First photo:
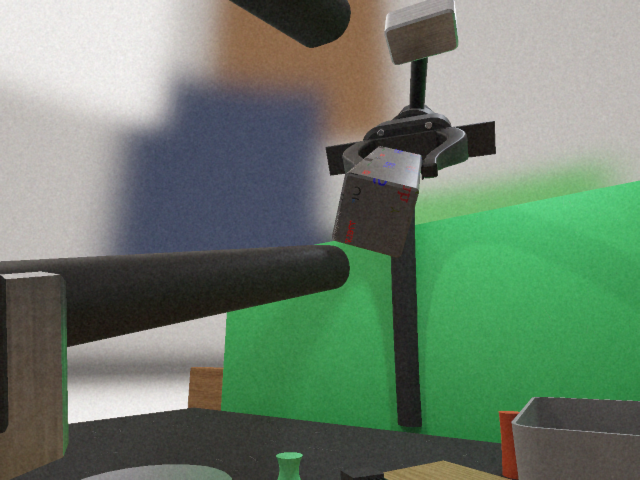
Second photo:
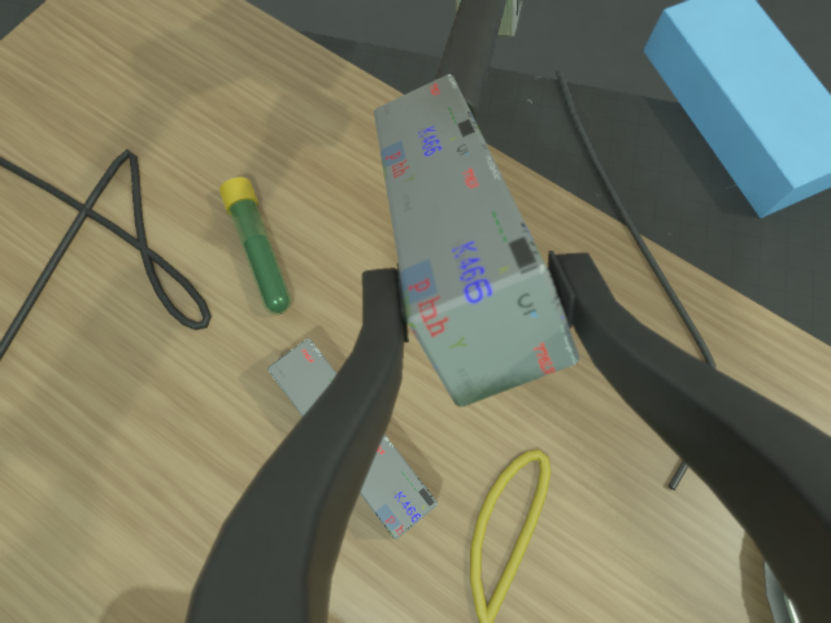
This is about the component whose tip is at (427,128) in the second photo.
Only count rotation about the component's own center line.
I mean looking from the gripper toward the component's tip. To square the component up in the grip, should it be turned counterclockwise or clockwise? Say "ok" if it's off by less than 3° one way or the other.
clockwise
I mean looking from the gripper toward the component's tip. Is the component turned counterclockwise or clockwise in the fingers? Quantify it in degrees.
counterclockwise, 20.7°
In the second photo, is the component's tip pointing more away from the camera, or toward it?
away
